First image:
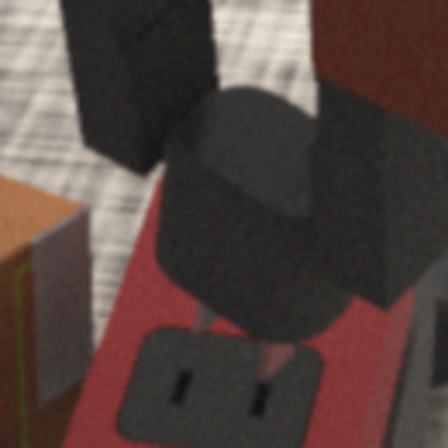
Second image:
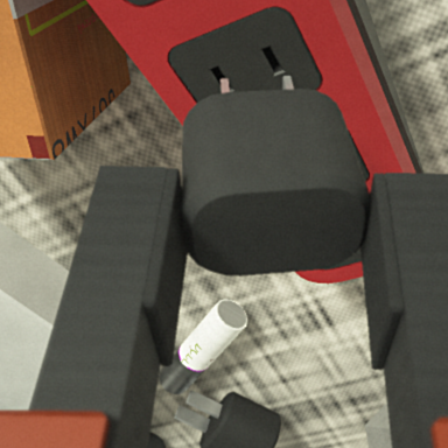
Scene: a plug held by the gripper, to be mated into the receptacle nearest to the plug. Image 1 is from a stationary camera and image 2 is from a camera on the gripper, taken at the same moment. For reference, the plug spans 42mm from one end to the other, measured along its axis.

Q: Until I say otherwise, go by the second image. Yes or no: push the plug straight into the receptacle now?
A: No. Tilt the plug's back end 7 degrees left and 7 degrees away from the camera, pivoting on its leading end. Roll it 26 degrees counterclockwise, as seen from its back end. Shift the plug 2.3 mm left and 3.3 mm away from the camera. Then push it straight in.
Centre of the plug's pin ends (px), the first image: (241, 344)
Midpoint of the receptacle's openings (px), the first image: (220, 392)
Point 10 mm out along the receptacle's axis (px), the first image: (215, 352)
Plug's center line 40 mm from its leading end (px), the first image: (272, 160)
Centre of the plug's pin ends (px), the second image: (255, 89)
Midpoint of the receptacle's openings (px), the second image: (246, 70)
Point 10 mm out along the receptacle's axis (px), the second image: (244, 99)
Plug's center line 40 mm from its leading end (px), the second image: (278, 225)
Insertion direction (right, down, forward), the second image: [0.01, -0.76, 0.64]
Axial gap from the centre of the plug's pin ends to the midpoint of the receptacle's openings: 10.6 mm
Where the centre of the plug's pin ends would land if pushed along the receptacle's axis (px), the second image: (257, 59)
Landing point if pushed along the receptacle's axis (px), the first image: (245, 388)
